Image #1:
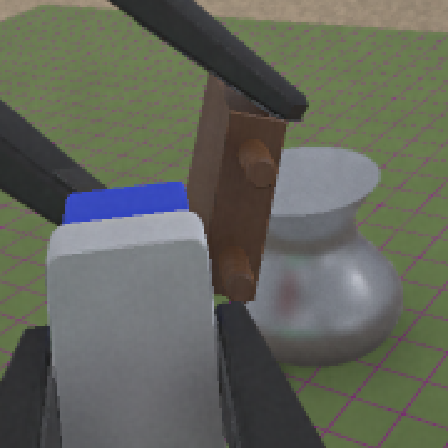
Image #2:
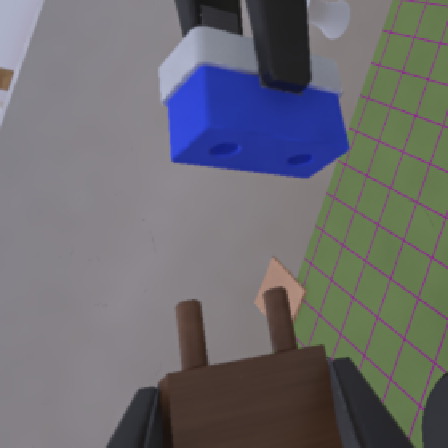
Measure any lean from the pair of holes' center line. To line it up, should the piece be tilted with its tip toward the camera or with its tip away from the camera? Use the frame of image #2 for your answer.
Tilt it 2.2° with its tip away from the camera.
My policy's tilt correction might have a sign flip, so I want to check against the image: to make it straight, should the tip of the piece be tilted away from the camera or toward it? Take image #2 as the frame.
The tip should be tilted away from the camera.
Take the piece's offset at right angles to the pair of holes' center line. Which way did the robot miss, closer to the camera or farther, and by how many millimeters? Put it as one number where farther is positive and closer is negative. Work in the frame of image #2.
+19 mm
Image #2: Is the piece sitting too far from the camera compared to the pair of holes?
Yes
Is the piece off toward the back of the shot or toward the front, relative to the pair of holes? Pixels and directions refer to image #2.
Toward the back
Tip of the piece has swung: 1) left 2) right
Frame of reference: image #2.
1
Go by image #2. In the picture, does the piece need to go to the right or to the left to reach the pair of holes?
It needs to go to the right.
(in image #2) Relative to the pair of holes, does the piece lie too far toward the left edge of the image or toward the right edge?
It lies too far toward the left edge.
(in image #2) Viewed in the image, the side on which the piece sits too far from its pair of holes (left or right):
Left
